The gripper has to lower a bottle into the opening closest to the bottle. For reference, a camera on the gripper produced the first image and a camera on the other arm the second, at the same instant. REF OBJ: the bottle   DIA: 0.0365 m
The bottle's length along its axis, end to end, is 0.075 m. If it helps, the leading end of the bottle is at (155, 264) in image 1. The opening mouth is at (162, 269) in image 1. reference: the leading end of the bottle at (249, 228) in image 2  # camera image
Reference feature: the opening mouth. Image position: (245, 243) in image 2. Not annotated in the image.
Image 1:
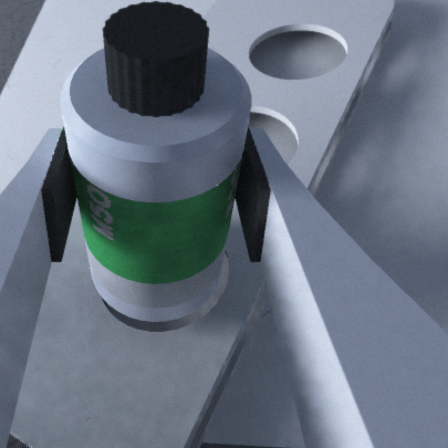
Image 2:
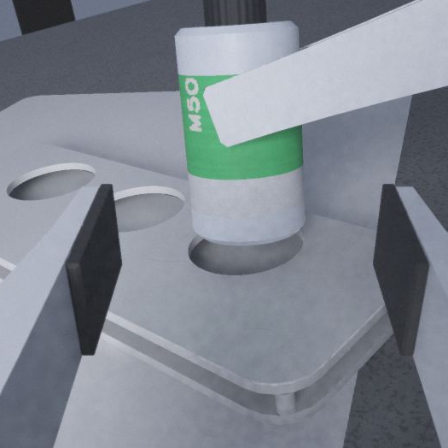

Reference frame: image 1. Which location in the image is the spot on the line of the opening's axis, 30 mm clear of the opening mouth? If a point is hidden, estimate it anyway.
(141, 204)

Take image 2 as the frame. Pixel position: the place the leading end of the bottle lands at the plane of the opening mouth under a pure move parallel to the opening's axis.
(251, 244)

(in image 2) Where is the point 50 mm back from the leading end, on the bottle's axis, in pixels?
(239, 70)

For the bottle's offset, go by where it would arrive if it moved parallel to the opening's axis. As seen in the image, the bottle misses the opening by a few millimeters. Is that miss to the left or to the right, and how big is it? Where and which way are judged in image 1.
To the left, 1 mm

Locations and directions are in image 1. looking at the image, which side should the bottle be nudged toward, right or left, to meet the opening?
right

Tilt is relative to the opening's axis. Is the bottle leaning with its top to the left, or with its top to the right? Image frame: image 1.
Top to the right

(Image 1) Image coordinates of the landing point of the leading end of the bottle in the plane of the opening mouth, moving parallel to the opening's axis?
(159, 275)

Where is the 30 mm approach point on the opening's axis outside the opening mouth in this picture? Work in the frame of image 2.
(234, 159)

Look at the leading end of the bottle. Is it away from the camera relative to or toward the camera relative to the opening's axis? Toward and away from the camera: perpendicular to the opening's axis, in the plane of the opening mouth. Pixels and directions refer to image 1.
Toward

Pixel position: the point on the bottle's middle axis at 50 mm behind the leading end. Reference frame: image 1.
(155, 135)

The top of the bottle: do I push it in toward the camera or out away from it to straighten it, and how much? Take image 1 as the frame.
Out away from the camera, 4 degrees

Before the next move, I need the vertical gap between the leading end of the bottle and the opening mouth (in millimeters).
6 mm

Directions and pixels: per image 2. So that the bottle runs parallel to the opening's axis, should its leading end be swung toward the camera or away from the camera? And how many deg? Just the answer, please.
Away, 10°

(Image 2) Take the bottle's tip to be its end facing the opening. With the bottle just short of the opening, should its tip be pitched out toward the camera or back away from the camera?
Back away from the camera

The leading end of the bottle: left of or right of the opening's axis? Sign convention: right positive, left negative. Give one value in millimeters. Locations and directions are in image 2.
2

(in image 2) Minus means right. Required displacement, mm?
2 mm
